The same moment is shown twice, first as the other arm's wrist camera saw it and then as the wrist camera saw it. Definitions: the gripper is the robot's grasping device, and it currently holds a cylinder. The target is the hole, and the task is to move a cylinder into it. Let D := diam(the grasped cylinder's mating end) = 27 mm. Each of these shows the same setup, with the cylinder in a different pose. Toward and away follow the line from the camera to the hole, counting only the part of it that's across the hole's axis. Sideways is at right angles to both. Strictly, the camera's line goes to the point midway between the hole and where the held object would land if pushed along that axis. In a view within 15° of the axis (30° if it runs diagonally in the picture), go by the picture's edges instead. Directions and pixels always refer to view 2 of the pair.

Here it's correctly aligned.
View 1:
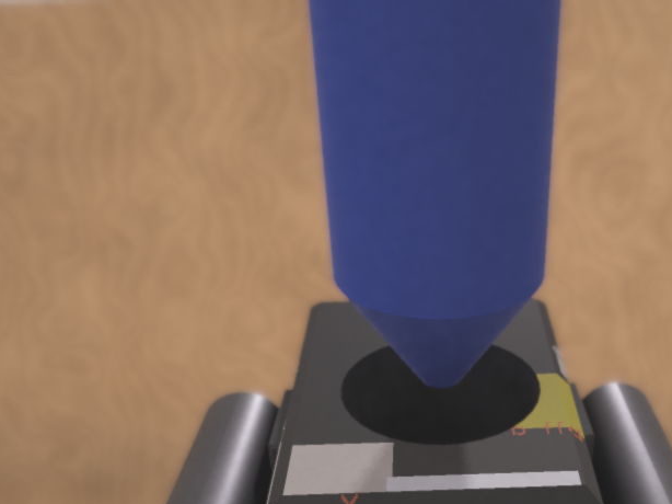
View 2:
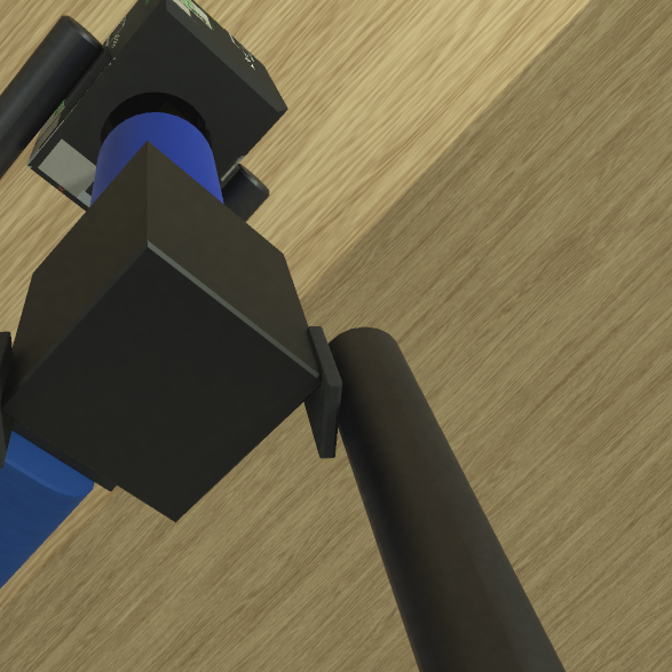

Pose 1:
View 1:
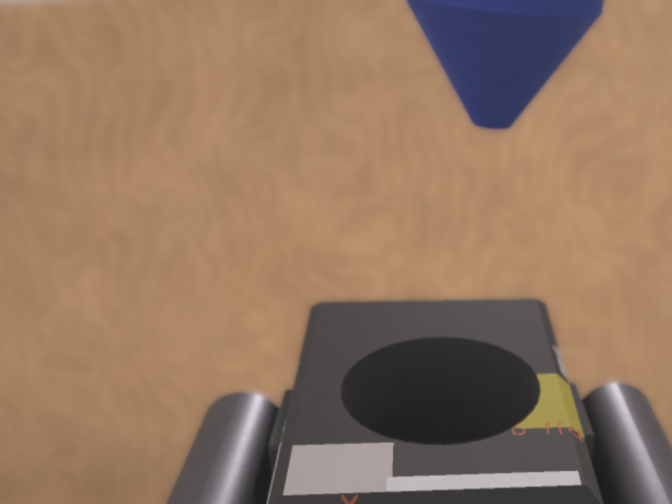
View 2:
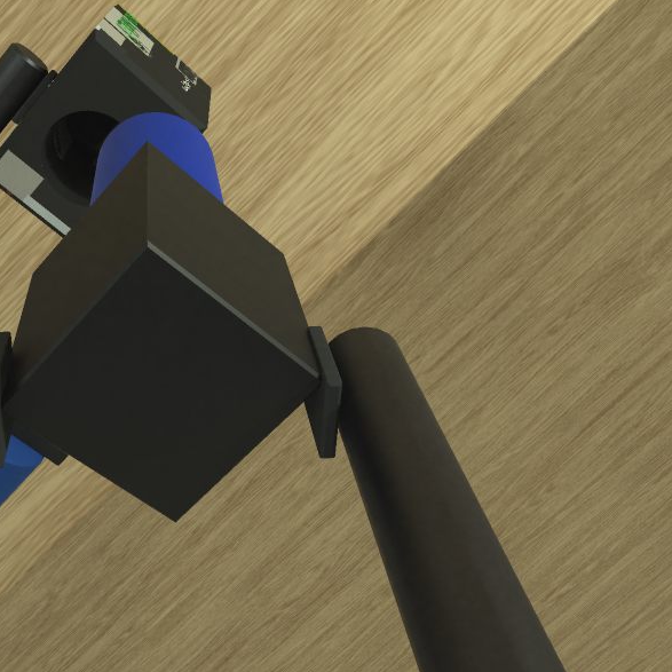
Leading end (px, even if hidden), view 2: (155, 150)
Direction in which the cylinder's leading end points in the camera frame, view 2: [-0.09, -0.47, 0.88]

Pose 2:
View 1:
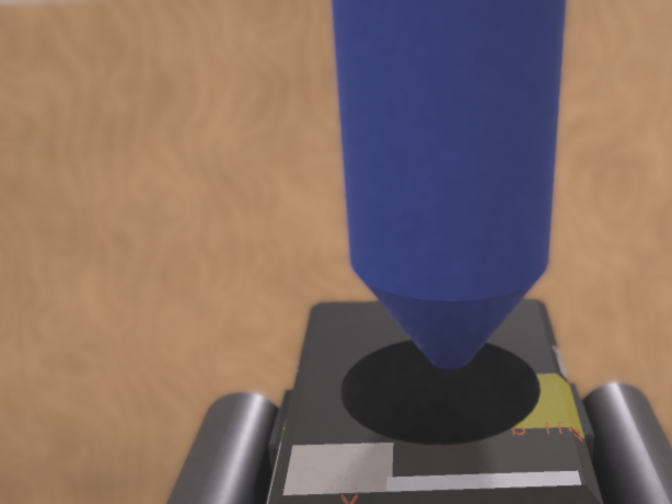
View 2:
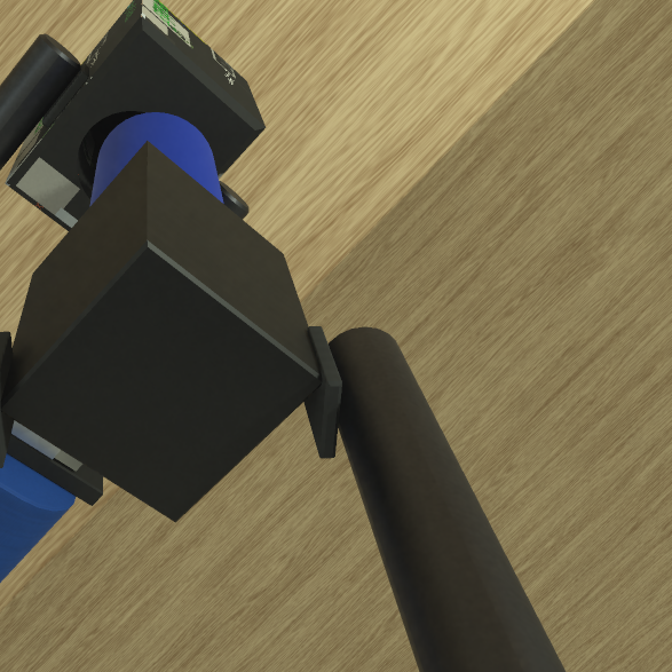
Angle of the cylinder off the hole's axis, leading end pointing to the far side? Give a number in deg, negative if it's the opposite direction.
+0.1
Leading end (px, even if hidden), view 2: (155, 150)
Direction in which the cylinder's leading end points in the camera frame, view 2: [-0.09, -0.47, 0.88]
